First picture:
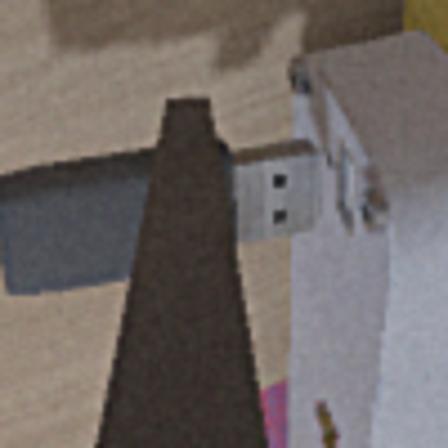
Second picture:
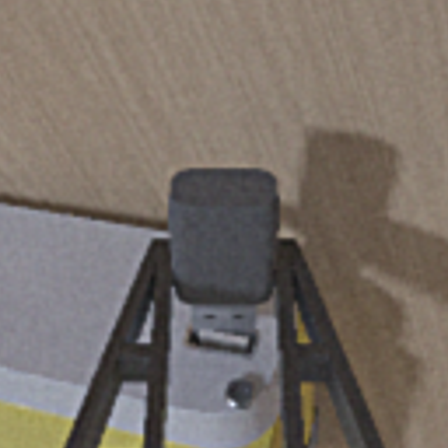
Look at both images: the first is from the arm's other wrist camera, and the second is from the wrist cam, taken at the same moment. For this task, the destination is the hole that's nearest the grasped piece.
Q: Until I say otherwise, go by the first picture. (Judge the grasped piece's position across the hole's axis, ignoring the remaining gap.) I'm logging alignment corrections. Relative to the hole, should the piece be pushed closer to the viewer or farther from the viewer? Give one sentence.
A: It should be pushed closer to the viewer.

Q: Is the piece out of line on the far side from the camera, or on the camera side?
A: On the far side from the camera, 1.2 mm.

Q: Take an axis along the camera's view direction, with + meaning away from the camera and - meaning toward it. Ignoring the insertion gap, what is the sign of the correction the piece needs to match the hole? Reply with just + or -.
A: -

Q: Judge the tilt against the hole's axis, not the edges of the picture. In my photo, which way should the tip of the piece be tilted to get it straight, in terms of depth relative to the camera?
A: Toward the camera

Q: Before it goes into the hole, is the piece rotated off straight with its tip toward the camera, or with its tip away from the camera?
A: It's rotated with its tip away from the camera.

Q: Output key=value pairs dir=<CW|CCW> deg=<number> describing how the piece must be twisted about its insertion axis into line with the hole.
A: dir=CW deg=15

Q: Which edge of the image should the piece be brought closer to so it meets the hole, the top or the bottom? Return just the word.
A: bottom

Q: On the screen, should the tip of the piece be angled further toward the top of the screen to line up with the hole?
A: Yes

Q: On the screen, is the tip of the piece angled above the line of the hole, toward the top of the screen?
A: No
